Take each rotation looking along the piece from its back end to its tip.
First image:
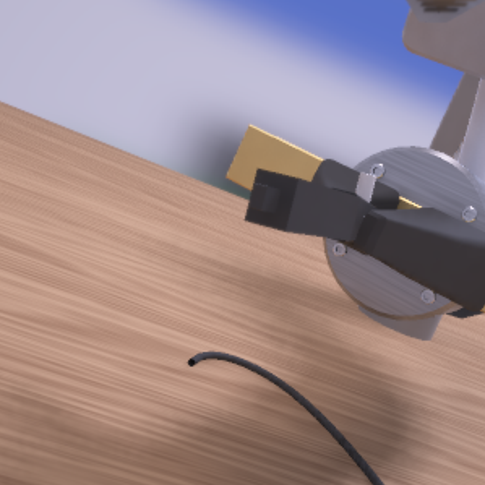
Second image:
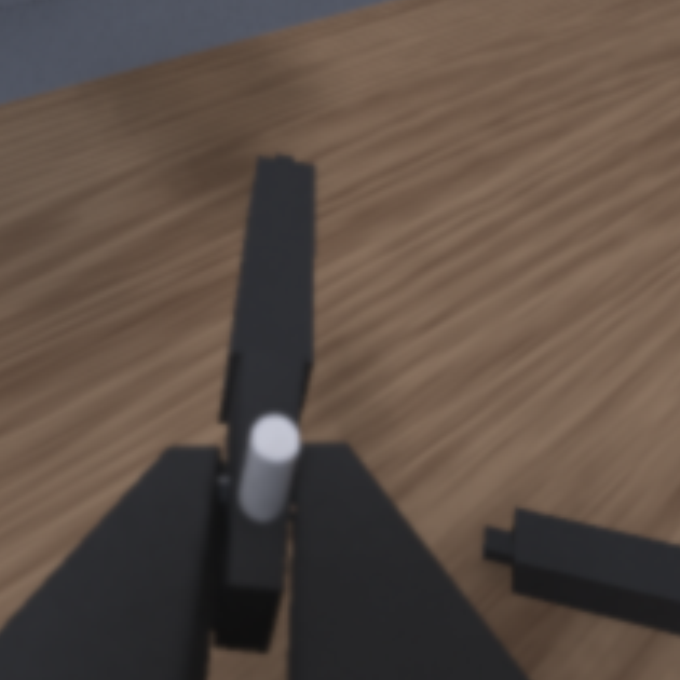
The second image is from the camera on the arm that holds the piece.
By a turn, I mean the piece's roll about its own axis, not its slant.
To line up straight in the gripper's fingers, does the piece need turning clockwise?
no
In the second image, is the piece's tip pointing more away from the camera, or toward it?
away
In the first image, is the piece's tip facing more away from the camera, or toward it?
toward
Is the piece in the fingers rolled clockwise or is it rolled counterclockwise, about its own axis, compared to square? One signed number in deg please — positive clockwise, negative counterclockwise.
12
